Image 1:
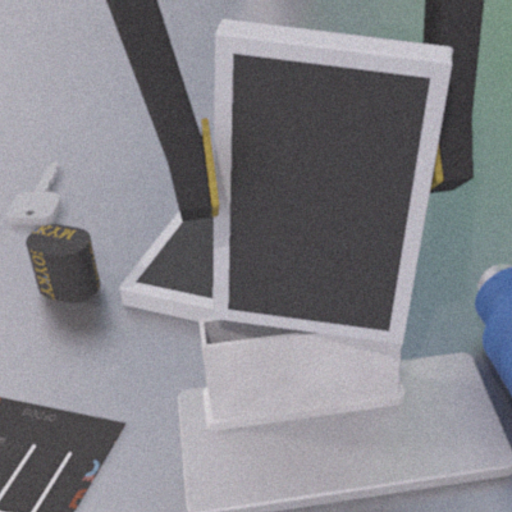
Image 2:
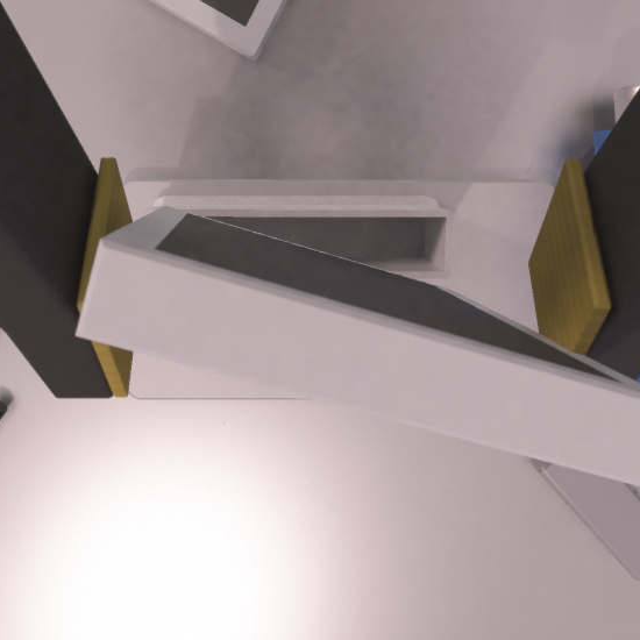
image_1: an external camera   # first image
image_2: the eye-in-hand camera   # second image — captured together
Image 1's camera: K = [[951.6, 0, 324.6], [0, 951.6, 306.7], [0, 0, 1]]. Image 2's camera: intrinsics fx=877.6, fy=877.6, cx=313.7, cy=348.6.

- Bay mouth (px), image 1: (300, 320)
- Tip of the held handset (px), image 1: (309, 323)
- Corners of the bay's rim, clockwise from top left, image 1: (203, 321), (389, 298), (397, 319), (206, 344)
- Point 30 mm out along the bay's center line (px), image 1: (297, 247)
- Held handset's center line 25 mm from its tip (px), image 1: (314, 260)
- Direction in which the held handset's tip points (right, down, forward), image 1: [-0.08, 0.77, 0.63]
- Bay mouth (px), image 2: (294, 244)
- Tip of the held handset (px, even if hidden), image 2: (304, 270)
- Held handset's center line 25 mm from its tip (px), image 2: (317, 285)
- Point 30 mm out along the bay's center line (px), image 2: (291, 257)
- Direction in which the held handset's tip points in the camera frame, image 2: [-0.10, -0.19, 0.98]
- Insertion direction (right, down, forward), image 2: [-0.01, -0.19, 0.98]
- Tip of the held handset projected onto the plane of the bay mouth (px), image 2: (304, 268)
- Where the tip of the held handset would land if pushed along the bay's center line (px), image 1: (309, 330)

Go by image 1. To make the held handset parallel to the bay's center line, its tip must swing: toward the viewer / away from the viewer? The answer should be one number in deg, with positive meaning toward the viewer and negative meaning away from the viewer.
-1

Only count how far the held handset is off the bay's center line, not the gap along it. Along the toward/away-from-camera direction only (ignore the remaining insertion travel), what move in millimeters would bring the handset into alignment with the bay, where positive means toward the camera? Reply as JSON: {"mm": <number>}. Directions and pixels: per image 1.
{"mm": -4.7}

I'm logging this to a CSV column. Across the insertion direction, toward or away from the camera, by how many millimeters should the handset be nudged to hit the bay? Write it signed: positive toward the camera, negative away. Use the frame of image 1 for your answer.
-4.7

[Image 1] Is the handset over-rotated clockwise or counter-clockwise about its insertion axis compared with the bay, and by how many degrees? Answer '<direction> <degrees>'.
clockwise 17

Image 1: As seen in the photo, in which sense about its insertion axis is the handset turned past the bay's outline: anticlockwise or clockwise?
clockwise

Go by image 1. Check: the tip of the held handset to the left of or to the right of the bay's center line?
Right

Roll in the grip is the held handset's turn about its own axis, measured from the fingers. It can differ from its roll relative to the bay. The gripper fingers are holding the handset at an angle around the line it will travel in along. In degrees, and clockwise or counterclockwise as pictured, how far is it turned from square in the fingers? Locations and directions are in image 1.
17 degrees, clockwise

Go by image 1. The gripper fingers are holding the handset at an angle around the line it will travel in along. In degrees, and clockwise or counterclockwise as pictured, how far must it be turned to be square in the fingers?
17 degrees, counterclockwise

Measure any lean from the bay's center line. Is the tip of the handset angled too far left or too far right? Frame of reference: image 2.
Too far left

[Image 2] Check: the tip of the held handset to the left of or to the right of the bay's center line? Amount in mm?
Right, 2.1 mm

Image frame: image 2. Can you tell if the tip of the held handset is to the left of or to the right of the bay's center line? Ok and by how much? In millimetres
Right, 2.1 mm
